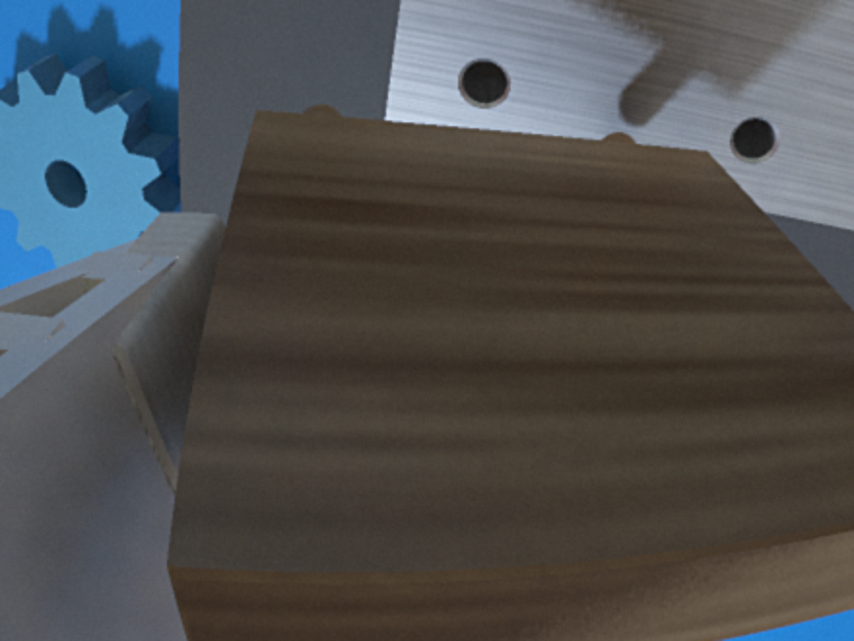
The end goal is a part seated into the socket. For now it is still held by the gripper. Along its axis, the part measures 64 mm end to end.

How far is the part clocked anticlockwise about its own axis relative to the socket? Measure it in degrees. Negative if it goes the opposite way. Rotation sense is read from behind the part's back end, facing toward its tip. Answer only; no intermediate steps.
0
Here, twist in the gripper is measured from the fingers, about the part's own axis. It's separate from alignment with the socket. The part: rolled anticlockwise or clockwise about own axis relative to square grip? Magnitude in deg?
12° clockwise
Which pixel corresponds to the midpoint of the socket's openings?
(623, 111)
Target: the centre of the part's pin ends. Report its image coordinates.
(473, 136)
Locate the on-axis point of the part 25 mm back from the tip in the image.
(513, 246)
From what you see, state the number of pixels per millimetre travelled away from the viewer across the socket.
7.2
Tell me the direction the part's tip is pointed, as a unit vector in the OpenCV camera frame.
[-0.26, -0.47, 0.84]
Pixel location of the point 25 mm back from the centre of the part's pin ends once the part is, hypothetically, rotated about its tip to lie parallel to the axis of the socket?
(439, 245)
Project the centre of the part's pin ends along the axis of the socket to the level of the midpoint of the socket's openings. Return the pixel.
(482, 110)
